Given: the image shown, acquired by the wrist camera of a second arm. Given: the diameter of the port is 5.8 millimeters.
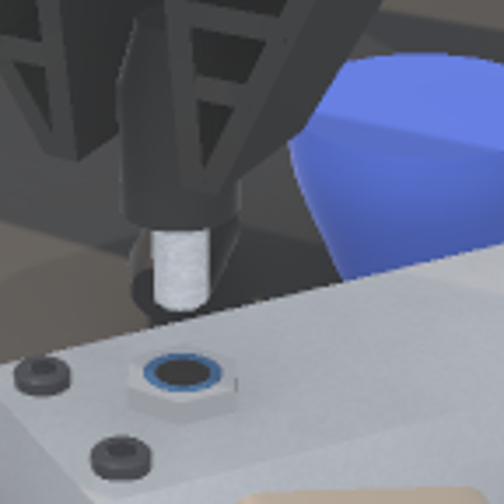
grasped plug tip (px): (181, 303)
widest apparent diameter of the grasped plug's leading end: 38 px
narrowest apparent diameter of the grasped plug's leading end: 17 px
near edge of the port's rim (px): (182, 386)
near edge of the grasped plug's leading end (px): (181, 312)
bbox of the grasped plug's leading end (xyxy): [162, 294, 200, 312]
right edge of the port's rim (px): (210, 372)
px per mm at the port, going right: 9.8
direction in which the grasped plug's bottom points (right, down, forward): [0.10, 0.91, 0.40]
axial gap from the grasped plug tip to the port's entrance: 8.7 mm
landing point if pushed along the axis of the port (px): (182, 377)
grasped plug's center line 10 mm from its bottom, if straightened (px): (180, 216)

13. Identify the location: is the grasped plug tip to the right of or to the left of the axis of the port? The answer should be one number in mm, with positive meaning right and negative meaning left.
0.0

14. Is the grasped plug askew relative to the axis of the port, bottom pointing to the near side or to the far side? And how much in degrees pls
0.4 degrees to the near side

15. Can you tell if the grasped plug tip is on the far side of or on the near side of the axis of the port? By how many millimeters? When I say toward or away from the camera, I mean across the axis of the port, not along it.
0.9 mm to the near side
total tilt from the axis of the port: 0.5 degrees
